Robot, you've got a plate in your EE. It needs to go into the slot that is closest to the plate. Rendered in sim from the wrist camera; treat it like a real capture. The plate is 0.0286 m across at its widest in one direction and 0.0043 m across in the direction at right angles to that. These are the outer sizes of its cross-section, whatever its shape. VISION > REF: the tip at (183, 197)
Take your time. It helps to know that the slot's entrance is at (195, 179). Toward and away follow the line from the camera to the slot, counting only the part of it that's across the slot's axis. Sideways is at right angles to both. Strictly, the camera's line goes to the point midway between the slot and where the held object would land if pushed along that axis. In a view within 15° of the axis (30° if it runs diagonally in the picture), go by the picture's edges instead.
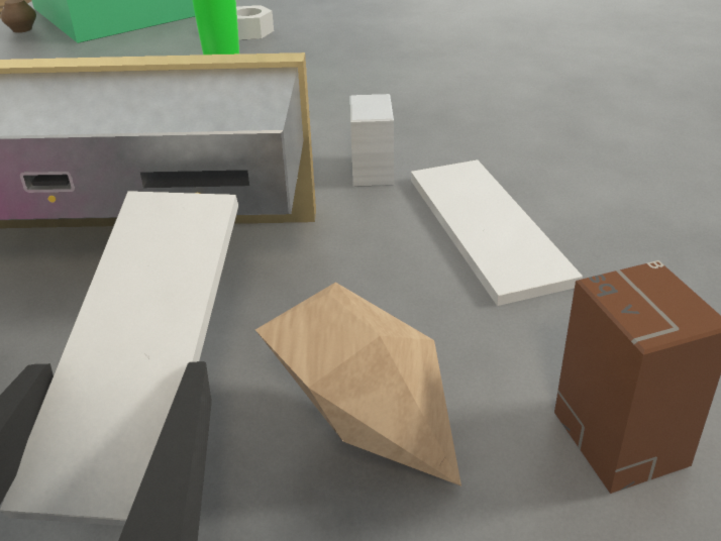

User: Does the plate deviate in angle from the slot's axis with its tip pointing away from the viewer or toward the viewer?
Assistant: Toward

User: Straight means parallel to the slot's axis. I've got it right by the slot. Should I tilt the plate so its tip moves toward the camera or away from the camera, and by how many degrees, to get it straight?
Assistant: Tip away from the camera, 18°
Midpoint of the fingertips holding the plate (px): (123, 378)
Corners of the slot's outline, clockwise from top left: (139, 172), (247, 169), (249, 185), (143, 188)
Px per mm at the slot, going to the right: 3.8
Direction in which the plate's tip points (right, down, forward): [0.07, -0.73, 0.68]
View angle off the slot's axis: 34 degrees
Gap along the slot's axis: 8.8 mm
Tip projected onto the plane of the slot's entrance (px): (191, 180)
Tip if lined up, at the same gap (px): (187, 196)
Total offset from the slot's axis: 1.2 mm
